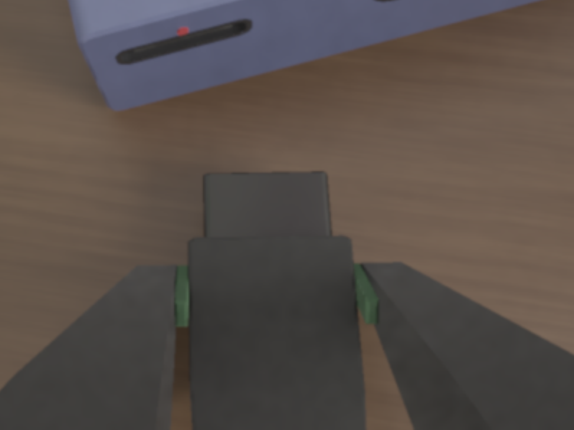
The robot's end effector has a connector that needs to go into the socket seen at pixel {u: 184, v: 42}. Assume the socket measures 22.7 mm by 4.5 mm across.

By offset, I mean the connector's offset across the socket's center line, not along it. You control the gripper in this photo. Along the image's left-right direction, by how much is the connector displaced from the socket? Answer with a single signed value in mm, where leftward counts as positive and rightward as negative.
-7.0 mm
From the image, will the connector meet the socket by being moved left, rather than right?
Yes
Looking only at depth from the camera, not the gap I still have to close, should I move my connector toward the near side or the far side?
Toward the near side.
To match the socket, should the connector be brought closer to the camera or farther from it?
Closer
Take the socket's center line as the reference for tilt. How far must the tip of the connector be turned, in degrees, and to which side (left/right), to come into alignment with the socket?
14 degrees, left
